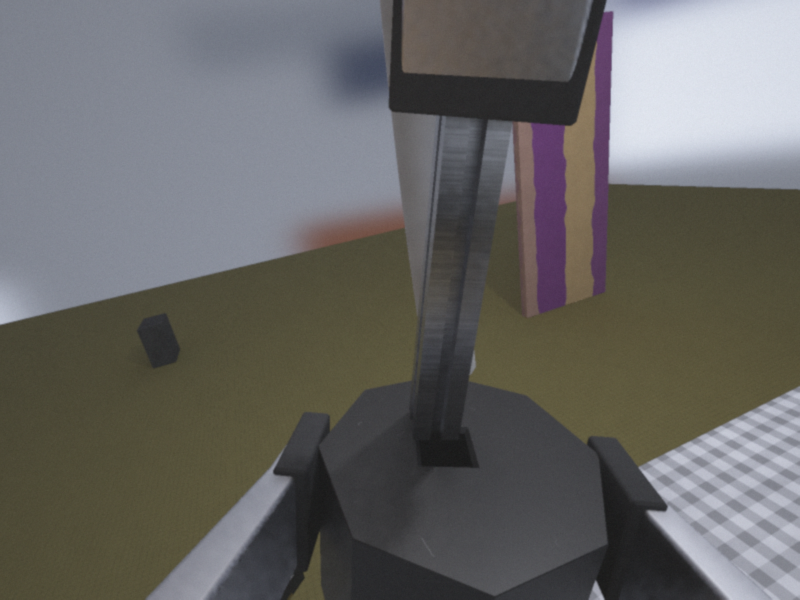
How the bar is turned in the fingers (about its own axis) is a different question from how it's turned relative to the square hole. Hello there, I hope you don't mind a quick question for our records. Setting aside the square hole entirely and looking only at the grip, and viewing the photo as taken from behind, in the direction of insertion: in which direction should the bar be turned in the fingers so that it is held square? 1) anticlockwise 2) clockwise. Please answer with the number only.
2

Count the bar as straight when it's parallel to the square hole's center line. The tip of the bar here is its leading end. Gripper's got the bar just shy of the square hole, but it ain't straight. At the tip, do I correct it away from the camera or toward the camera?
Toward

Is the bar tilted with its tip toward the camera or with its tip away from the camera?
It's tilted 4° with its tip away from the camera.

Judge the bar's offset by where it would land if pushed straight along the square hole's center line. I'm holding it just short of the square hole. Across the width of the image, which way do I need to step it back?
To the right.

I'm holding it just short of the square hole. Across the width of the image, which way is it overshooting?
To the left.

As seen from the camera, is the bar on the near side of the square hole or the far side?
far

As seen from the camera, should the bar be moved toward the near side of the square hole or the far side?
near

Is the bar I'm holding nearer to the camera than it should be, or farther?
It's farther than it should be.
